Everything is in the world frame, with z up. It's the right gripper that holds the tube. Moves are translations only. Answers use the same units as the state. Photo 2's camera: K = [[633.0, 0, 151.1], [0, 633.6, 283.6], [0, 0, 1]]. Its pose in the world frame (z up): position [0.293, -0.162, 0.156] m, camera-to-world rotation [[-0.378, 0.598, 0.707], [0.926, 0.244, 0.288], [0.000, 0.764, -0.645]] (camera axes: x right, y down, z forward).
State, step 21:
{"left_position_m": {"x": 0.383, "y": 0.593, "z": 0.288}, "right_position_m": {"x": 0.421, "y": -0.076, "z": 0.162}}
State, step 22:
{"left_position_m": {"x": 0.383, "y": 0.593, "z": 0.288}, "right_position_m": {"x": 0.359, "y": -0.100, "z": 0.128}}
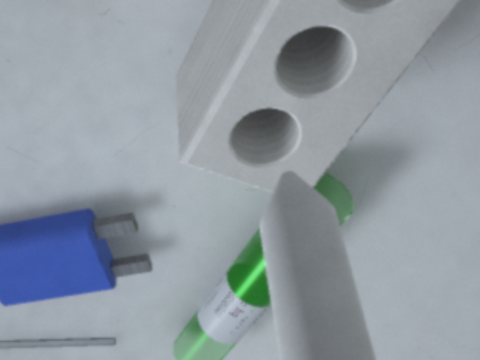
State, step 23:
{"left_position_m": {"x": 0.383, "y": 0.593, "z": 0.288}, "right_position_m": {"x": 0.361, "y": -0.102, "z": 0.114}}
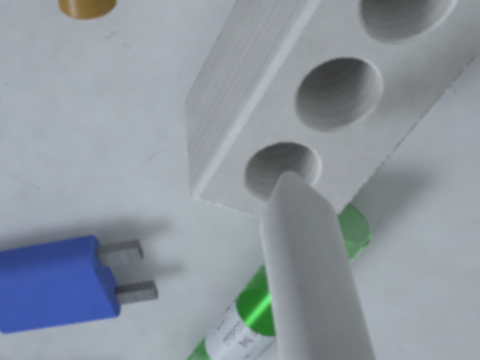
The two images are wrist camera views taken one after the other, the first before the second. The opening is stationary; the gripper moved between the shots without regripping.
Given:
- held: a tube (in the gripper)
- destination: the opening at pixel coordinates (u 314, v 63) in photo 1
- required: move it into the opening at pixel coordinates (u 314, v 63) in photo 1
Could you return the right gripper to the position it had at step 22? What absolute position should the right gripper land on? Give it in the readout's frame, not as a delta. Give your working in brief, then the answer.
Now at {"x": 0.361, "y": -0.102, "z": 0.114}
Move by {"x": -0.002, "y": 0.002, "z": 0.014}
x: 0.361 - 0.002 = 0.359
y: -0.102 + 0.002 = -0.100
z: 0.114 + 0.014 = 0.128
So: {"x": 0.359, "y": -0.100, "z": 0.128}
